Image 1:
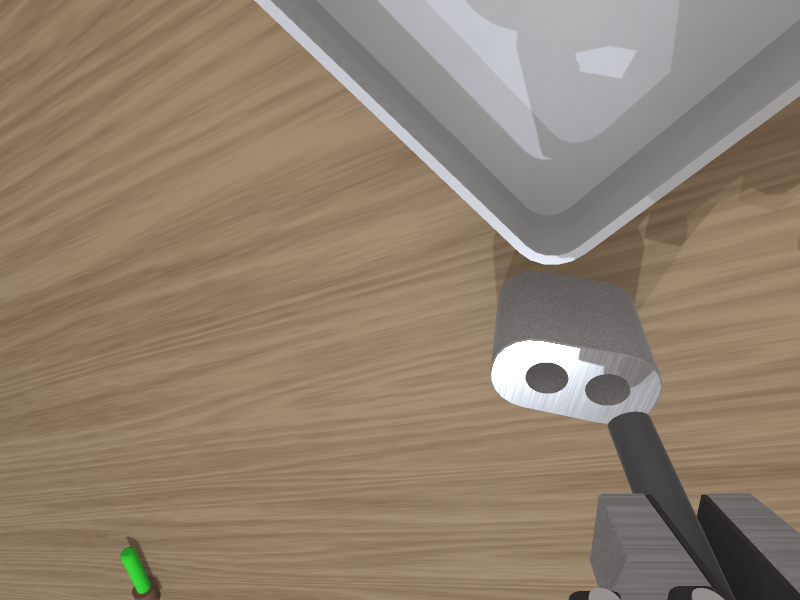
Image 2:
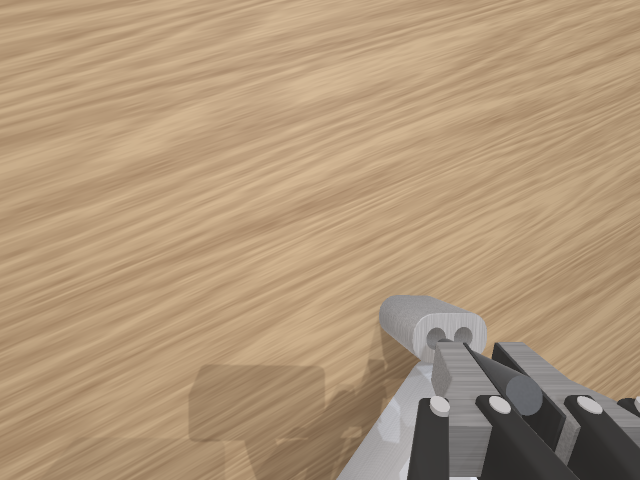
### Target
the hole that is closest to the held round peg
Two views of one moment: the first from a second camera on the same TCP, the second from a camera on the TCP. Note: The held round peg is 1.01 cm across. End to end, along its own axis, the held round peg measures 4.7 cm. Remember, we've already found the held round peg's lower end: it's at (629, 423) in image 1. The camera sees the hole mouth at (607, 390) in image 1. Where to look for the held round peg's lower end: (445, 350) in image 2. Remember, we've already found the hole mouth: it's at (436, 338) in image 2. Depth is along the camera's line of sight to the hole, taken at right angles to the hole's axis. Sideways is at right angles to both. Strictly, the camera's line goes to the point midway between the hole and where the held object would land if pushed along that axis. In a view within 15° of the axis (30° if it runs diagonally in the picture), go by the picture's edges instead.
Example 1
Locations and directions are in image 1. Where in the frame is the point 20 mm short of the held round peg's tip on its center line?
(663, 505)
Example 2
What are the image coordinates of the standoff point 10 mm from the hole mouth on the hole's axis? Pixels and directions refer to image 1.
(613, 417)
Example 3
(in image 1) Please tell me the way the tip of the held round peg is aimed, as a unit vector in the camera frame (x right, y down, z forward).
[0.00, -0.68, 0.74]
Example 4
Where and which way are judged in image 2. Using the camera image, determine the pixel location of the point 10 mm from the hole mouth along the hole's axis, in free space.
(450, 347)
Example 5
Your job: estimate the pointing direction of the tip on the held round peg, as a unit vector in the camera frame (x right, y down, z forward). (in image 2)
[0.01, 0.18, 0.98]
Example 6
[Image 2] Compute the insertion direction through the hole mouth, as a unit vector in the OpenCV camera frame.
[-0.22, 0.00, 0.98]
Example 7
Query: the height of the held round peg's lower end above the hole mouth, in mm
11.4 mm
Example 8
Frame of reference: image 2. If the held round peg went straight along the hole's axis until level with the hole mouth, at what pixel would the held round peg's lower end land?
(430, 339)
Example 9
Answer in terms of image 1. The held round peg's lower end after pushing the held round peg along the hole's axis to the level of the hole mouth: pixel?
(621, 391)
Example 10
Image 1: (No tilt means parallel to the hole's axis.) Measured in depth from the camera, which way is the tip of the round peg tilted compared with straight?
Toward the camera
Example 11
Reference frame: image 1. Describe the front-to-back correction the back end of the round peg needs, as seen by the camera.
Leaning toward the camera
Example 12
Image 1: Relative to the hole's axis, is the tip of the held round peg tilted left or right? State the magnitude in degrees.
Left, 8 degrees
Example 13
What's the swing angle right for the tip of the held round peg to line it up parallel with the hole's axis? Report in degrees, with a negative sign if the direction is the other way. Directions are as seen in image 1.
8
